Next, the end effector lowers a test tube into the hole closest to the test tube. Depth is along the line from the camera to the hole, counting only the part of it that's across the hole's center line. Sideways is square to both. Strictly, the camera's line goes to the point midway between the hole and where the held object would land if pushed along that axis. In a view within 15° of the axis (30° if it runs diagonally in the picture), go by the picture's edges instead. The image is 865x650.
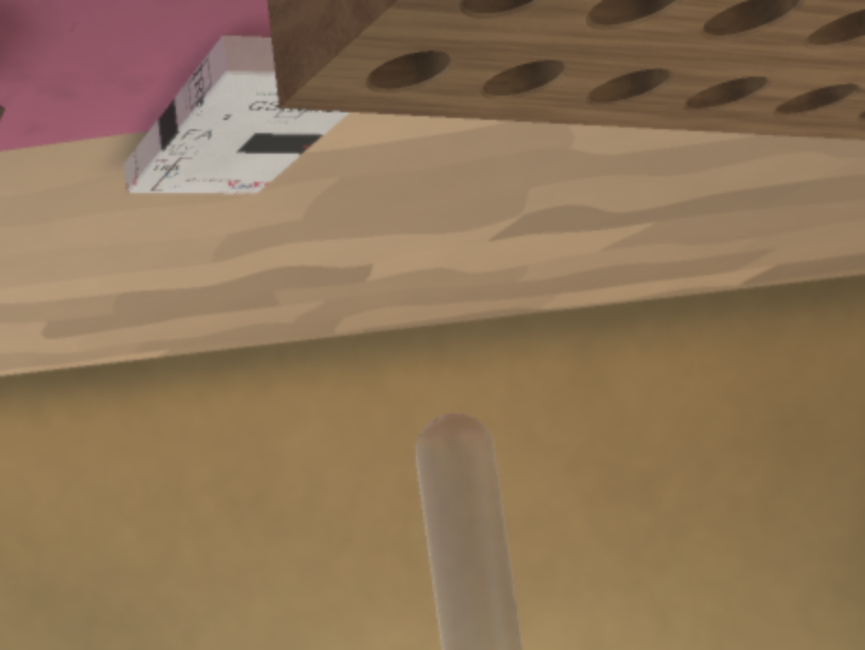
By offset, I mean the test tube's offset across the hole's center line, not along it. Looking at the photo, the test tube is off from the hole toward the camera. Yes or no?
Yes
